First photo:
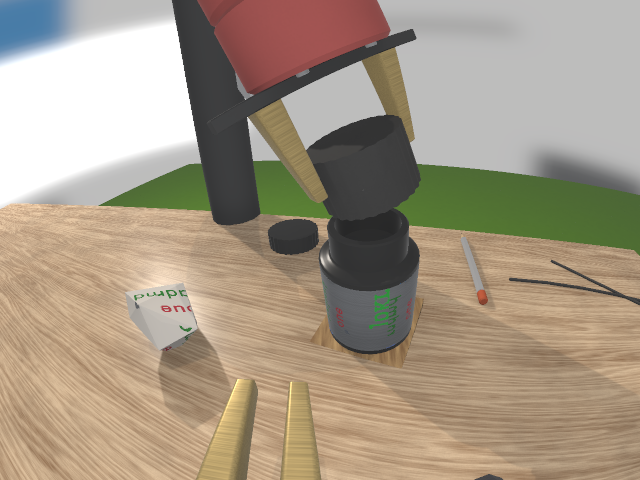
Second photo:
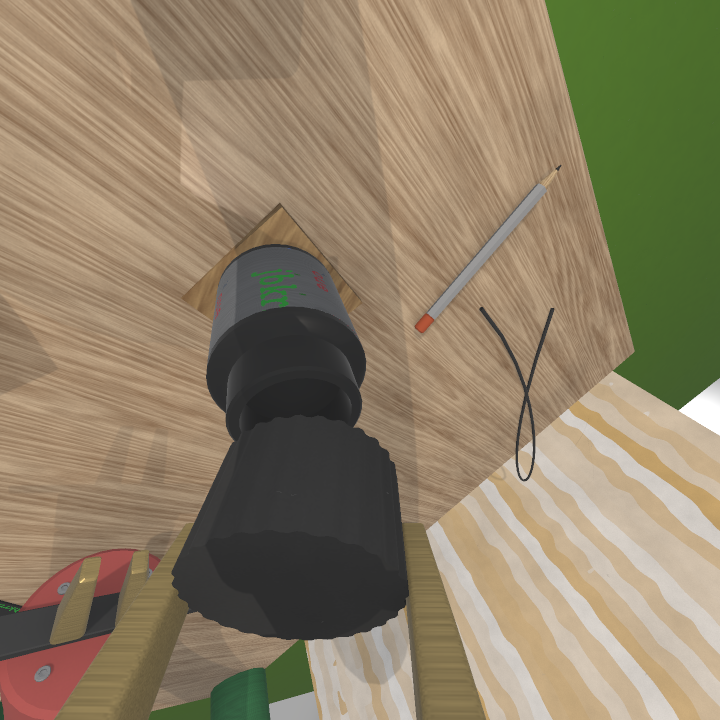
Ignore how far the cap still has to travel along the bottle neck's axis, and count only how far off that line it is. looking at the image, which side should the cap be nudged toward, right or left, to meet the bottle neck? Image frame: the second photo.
left
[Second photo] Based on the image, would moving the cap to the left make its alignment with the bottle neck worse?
No
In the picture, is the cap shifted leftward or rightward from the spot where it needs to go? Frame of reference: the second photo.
It's shifted rightward.
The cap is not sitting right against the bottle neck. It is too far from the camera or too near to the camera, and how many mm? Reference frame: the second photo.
Too far from the camera, by 4 mm.
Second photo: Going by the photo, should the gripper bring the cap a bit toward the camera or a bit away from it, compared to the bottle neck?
A bit toward the camera, 4 mm.
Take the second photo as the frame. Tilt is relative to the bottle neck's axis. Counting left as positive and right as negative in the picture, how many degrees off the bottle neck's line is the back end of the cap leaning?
15.8°
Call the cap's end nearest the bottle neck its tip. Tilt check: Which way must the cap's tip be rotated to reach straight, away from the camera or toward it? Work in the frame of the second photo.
The tip must be rotated 8.5° toward the camera.
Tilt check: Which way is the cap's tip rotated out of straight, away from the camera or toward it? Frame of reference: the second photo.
The tip is rotated 8.5° away from the camera.
